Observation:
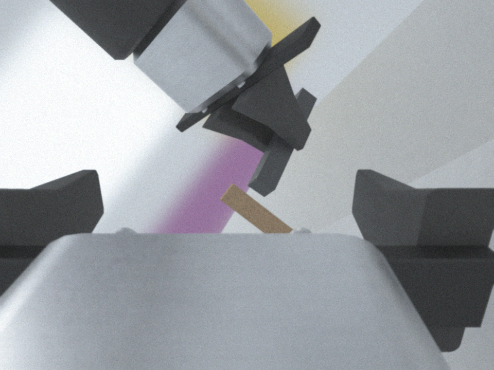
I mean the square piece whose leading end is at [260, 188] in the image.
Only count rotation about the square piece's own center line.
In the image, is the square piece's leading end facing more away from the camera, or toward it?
Toward

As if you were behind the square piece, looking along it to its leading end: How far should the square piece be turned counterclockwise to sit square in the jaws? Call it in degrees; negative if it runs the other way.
13
